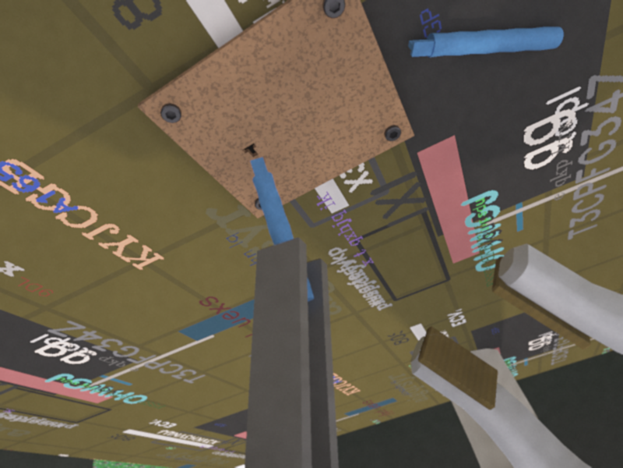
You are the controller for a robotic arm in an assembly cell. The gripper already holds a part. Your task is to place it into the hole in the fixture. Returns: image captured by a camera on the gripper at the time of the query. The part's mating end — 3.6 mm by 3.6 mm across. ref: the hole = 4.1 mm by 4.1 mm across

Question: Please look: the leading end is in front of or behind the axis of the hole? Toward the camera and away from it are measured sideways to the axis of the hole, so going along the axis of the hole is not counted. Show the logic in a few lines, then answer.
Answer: Leading end at x=257, y=162, hole at x=251, y=151
Gap along the axis ≈ 6.0 mm
Pushed straight in, it lands at x=255, y=148
Its miss has a component of 2.0 px toward the viewer
Scale that way ≈ 2.85 px/mm
Offset = 2.0 / 2.85 = 0.7 mm
Answer: in front
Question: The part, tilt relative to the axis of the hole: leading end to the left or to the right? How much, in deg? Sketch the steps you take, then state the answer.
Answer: Leading end at x=257, y=162
20 mm back along its center line: x=278, y=224
If it were straight, that would be at x=264, y=214
The difference has a component of 12.6 px to the right
At about 4.0 px/mm, that's 12.6 / 4.0 = 3.2 mm
Its back end leans asin(3.2 / 20) = 9° that way, so its leading end points to the left
Answer: 9° left
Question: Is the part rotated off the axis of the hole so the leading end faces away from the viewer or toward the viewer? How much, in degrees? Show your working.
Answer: If it were straight, the part would be seen about 39° from end-on
It's seen about 56° from end-on
Its back end leans 56 - 39 = 17° away from the viewer, so its leading end points toward the viewer
Answer: 17° toward
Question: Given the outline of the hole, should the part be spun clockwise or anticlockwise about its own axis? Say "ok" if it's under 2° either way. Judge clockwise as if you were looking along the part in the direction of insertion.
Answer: anticlockwise
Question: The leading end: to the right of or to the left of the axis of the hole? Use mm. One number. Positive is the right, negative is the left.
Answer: 1.1
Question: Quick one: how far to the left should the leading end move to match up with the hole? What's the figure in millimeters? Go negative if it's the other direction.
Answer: 1.1
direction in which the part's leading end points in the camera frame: [-0.32, -0.88, 0.36]
